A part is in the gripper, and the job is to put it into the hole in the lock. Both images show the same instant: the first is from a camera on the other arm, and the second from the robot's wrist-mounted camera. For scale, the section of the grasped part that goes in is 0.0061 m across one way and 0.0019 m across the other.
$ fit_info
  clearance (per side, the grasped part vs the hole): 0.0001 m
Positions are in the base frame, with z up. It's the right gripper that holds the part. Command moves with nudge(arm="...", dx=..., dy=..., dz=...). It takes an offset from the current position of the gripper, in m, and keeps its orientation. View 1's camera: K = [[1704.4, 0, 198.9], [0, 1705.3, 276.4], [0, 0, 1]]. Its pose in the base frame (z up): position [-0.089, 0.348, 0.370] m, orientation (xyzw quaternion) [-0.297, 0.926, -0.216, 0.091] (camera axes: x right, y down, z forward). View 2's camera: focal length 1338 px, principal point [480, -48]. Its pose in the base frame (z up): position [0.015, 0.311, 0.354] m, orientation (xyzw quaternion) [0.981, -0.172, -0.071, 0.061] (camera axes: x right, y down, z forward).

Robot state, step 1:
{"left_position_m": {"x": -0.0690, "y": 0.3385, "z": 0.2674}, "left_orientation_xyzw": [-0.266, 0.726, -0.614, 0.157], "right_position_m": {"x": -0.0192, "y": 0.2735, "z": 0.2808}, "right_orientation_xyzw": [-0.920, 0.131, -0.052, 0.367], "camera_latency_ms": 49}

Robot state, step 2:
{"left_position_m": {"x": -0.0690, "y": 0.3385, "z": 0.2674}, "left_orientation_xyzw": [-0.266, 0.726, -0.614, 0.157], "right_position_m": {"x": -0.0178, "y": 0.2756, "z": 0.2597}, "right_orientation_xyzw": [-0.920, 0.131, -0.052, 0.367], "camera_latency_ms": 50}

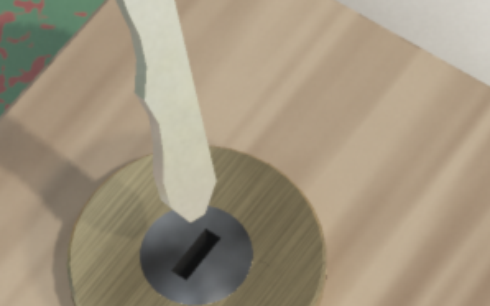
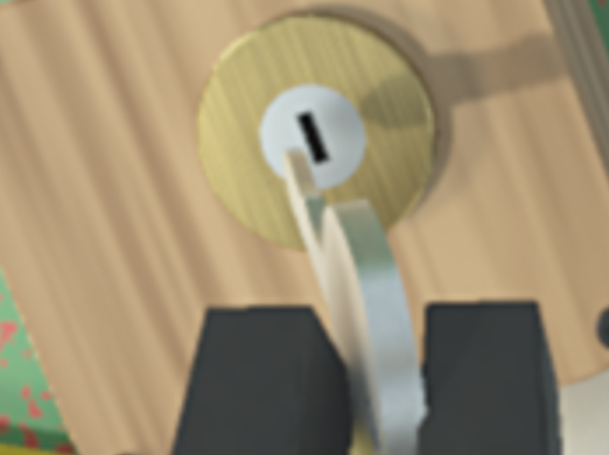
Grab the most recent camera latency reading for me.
50 ms
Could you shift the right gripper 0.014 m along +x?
nudge(arm="right", dx=0.0140, dy=0.0000, dz=0.0000)
